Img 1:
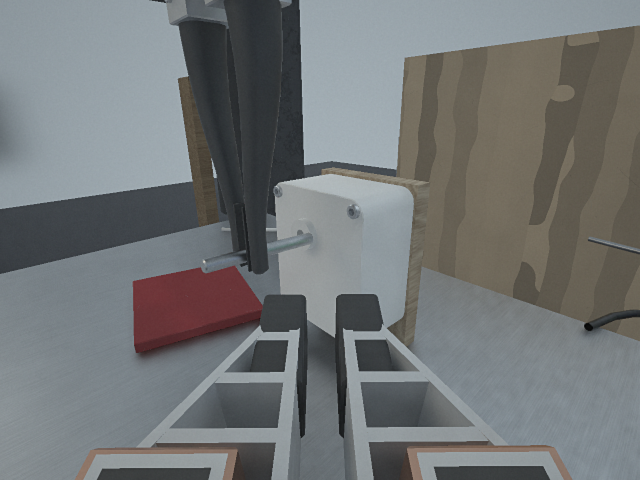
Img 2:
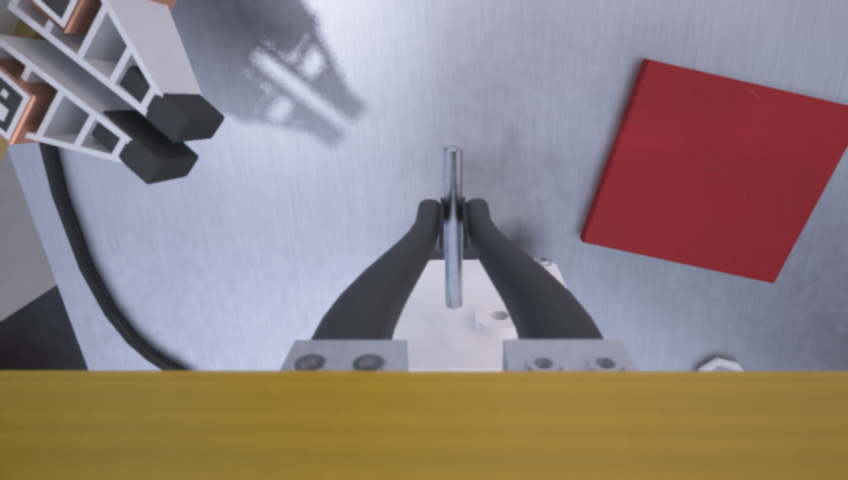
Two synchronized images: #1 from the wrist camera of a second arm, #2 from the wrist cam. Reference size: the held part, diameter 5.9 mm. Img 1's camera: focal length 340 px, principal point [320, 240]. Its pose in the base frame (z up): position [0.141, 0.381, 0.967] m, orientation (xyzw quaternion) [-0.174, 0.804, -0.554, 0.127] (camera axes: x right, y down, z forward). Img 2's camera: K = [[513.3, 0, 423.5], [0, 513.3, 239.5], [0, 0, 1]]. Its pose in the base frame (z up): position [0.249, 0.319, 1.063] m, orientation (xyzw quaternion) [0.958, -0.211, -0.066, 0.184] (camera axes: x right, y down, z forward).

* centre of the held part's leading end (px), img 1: [310, 238]
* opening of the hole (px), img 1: [300, 235]
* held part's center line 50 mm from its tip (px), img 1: [216, 263]
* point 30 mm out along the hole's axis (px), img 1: [253, 249]
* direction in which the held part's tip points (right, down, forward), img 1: [0.75, -0.21, 0.63]
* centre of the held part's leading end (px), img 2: [453, 305]
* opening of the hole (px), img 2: [499, 315]
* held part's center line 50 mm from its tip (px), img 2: [452, 165]
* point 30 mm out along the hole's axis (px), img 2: [501, 237]
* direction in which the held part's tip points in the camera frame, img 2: [0.03, 0.91, 0.41]
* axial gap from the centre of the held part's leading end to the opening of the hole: 7 mm
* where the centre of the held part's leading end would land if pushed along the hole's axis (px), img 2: [454, 322]
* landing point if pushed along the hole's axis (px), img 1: [320, 235]
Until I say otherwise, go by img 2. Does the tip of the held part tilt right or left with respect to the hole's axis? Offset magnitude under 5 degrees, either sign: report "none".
none
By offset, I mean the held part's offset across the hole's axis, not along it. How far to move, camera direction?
5 mm away from the camera.
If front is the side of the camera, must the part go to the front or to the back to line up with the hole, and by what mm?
To the back, 5 mm.
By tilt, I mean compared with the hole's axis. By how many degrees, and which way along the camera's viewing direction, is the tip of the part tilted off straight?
2.1° away from the camera
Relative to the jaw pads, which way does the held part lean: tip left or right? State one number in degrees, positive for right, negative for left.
-0.3
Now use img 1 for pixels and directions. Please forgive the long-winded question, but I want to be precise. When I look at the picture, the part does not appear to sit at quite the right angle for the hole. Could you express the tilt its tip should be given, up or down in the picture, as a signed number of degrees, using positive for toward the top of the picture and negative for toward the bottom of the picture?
+2.0°
